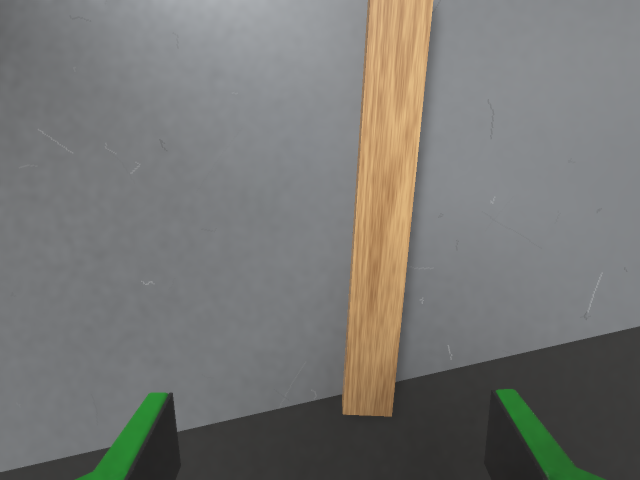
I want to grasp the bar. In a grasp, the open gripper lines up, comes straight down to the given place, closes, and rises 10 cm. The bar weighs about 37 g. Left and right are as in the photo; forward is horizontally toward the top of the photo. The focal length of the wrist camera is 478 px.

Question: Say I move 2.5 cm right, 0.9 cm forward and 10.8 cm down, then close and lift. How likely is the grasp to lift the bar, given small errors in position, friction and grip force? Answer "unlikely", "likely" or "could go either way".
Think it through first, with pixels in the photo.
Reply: Open fingertips: (298, 258) and (465, 256)
Their height above the table: 1.5 cm
Way in: clear.
Between the pads: nothing. They close 0.3 cm short of it.
Answer: unlikely
